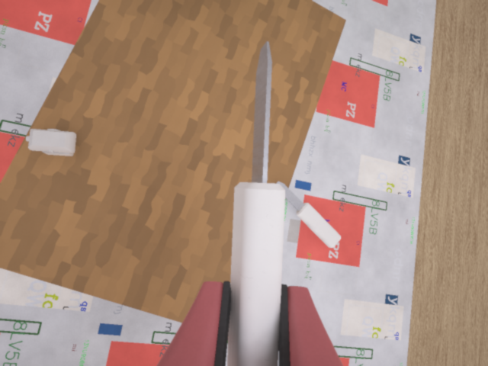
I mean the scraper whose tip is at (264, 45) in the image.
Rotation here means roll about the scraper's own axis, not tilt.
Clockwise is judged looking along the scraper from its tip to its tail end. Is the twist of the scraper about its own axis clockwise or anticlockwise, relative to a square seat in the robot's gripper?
Anticlockwise
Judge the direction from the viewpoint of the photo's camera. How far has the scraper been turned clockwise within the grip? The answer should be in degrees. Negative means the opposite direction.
19
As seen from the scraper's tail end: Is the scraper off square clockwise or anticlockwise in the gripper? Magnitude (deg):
Clockwise, 19 deg
